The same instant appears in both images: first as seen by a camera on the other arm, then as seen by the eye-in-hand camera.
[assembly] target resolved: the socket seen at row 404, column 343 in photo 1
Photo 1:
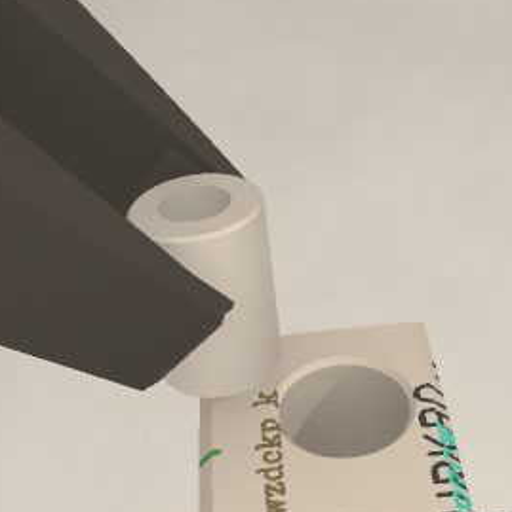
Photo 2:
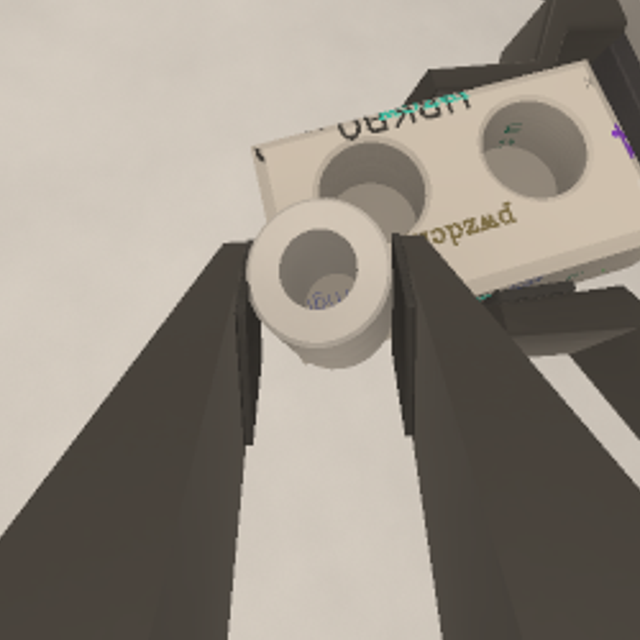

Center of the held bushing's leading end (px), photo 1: (220,357)
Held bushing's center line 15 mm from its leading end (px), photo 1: (204,264)
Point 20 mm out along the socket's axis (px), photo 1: (335,279)
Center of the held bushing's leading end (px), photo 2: (336,305)
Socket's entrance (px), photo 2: (371,190)
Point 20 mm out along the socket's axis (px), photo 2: (373,140)
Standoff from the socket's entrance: 1.8 mm
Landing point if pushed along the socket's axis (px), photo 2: (336,308)
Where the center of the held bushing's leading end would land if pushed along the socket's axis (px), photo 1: (222,367)
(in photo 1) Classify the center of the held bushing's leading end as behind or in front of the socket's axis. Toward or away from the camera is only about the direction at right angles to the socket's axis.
Behind
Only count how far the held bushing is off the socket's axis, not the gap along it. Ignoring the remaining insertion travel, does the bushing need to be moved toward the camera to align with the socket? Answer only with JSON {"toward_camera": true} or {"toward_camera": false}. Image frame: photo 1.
{"toward_camera": true}
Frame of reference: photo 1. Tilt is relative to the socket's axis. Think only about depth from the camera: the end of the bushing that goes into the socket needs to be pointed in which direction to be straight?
Away from the camera
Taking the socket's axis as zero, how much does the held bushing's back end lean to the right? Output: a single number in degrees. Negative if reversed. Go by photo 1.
1
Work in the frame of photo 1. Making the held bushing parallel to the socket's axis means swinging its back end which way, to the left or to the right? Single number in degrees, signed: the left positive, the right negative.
1
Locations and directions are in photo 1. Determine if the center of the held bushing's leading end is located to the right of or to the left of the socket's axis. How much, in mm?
15.1 mm left
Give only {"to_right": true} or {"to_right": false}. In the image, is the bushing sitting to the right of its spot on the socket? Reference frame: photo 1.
{"to_right": false}
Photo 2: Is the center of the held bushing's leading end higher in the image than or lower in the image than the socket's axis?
Lower
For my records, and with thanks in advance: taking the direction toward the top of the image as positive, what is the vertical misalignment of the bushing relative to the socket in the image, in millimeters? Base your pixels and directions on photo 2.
-17.5 mm
